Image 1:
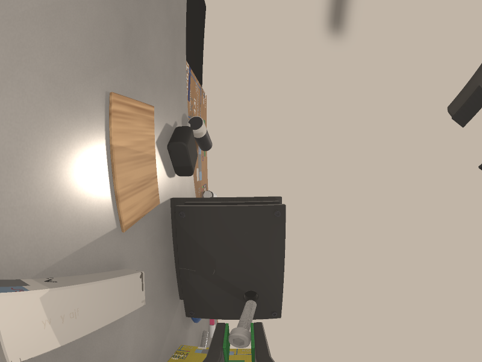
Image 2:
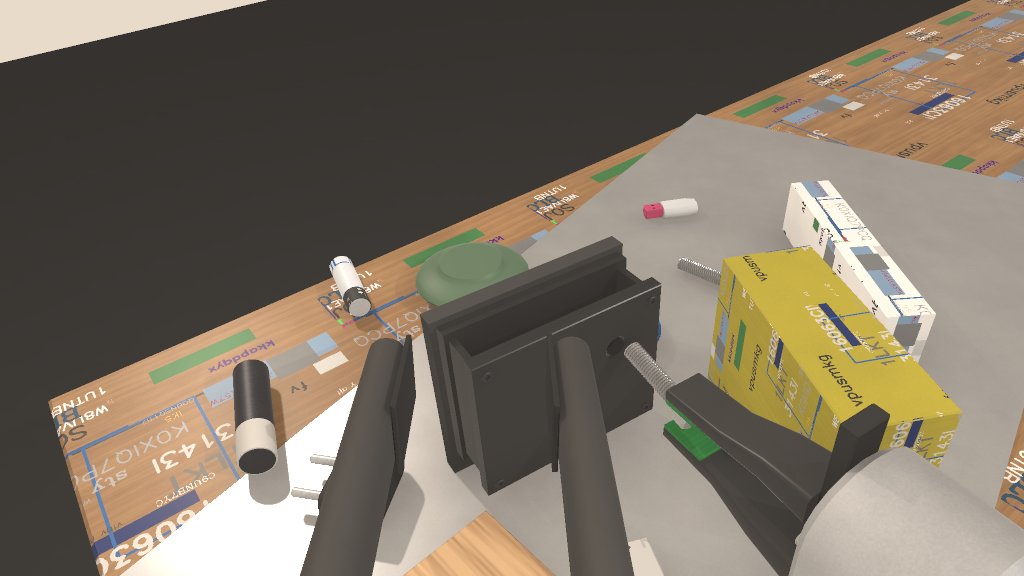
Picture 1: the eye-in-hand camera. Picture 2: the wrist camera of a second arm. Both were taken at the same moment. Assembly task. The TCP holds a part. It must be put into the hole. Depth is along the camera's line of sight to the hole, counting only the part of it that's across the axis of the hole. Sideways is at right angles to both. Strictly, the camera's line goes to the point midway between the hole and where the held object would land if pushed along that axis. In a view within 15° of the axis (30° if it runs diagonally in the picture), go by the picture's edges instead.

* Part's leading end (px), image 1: [251, 304]
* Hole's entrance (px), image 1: [250, 296]
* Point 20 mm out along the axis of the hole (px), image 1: [251, 312]
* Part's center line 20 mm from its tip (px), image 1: [245, 321]
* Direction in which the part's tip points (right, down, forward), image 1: [0.21, -0.01, 0.98]
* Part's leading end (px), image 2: [630, 348]
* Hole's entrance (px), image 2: [616, 347]
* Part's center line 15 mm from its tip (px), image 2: [653, 374]
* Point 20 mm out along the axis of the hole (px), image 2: [647, 375]
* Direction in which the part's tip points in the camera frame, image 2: [-0.52, -0.64, 0.57]
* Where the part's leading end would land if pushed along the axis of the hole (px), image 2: [625, 343]
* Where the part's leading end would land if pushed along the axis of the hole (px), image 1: [251, 301]
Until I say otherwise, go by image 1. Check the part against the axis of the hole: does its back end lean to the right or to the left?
Left
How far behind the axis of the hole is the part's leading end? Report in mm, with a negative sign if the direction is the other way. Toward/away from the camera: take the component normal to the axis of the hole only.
+4.3
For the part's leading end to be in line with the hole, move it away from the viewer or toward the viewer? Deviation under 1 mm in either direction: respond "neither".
Toward
